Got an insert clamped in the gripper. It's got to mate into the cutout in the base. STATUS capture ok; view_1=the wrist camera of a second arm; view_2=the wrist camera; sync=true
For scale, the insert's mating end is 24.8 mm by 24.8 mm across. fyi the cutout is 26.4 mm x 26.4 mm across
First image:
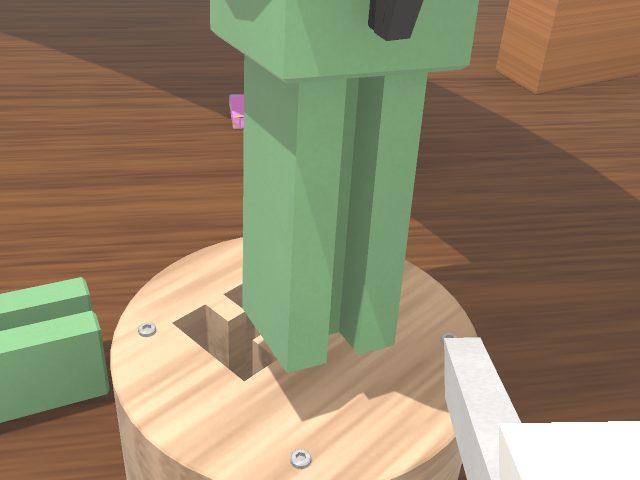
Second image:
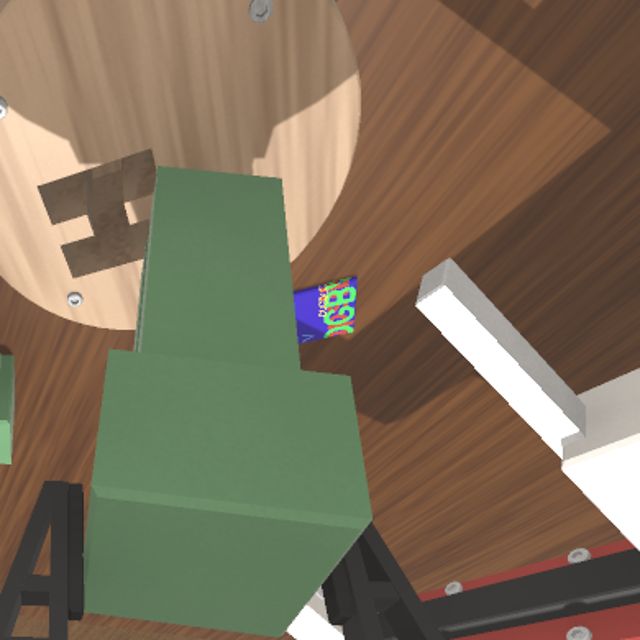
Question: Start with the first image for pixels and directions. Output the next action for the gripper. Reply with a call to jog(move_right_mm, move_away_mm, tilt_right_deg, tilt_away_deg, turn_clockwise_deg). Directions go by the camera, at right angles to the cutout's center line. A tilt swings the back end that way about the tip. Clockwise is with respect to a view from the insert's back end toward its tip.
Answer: jog(-15.4, 15.2, 0, -8, -21)
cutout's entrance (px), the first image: [249, 325]
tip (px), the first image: [316, 329]
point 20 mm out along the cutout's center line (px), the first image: [249, 259]
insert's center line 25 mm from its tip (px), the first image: [322, 227]
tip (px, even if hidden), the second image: [206, 227]
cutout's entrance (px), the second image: [108, 219]
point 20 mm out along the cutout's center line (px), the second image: [111, 276]
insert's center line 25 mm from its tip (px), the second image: [204, 300]
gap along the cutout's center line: 0.0129 m
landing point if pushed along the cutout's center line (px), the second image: [200, 191]
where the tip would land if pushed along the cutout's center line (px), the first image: [313, 371]
